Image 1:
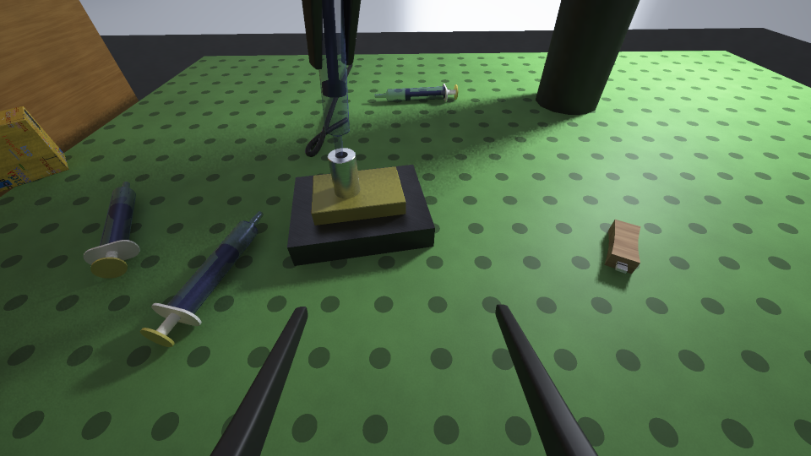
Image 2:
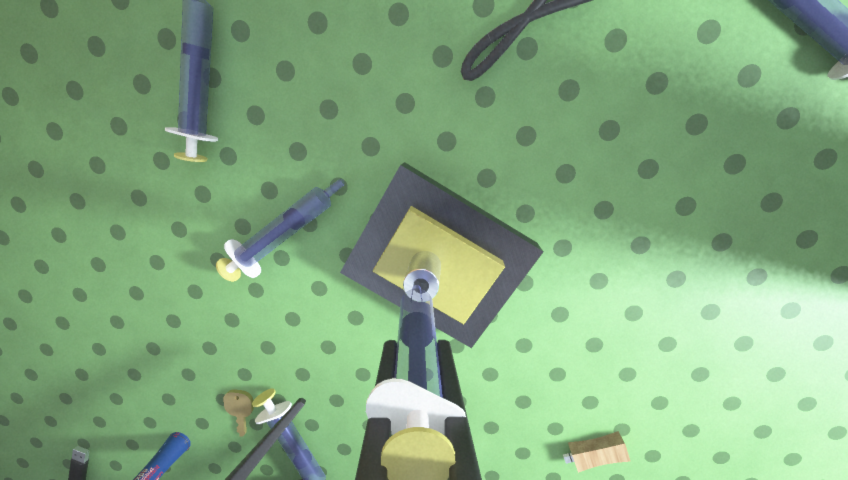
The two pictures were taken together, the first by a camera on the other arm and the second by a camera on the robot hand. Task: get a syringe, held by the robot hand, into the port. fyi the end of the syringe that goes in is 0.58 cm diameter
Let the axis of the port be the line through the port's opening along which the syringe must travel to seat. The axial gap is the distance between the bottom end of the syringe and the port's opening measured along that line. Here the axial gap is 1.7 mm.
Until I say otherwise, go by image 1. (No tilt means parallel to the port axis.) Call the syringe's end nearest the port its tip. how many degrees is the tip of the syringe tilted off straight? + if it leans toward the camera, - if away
+3°
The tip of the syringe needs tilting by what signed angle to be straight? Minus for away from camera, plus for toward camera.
-3°
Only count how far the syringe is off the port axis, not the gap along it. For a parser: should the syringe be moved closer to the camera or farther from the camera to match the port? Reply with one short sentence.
It should be moved farther from the camera.
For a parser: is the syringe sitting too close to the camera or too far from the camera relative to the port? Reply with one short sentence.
It is too close to the camera.
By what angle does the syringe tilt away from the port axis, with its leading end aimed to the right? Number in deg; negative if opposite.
-5
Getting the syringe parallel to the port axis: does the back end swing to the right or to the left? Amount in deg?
left, 5°
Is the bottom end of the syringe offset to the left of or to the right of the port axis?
left
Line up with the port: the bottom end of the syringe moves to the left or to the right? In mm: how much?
right, 1.5 mm
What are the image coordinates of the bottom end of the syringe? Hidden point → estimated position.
(339, 154)
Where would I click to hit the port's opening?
(341, 155)
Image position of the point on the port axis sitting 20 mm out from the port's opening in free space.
(336, 128)
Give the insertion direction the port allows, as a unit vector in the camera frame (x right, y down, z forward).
[0.01, 0.72, 0.69]
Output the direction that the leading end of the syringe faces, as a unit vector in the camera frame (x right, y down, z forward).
[-0.06, 0.77, 0.63]
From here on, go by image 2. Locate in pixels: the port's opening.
(420, 286)
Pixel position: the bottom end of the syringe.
(416, 288)
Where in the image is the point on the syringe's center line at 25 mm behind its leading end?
(416, 310)
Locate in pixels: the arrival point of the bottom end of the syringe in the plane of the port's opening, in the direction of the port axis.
(416, 287)
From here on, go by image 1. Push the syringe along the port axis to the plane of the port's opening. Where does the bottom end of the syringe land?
(339, 156)
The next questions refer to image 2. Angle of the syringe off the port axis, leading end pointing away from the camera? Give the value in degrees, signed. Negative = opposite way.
2
